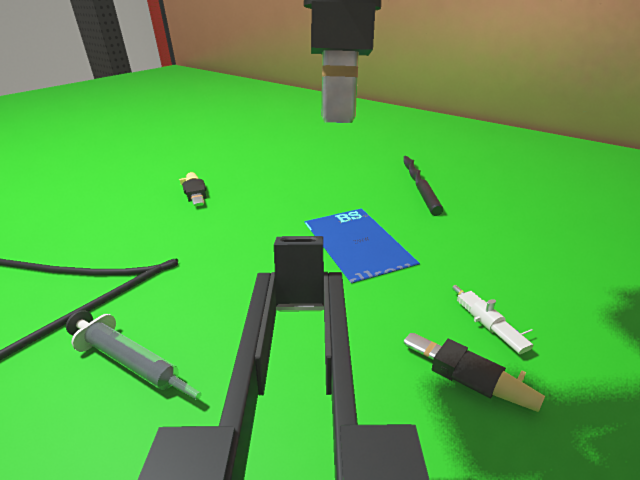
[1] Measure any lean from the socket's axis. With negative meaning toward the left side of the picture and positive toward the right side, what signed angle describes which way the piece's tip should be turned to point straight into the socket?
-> +2°
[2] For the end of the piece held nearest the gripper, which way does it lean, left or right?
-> right
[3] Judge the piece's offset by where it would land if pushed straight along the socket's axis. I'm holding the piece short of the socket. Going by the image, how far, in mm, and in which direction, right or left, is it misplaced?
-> 12.5 mm, right
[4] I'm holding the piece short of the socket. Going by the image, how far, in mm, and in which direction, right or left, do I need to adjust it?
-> 12.5 mm, left
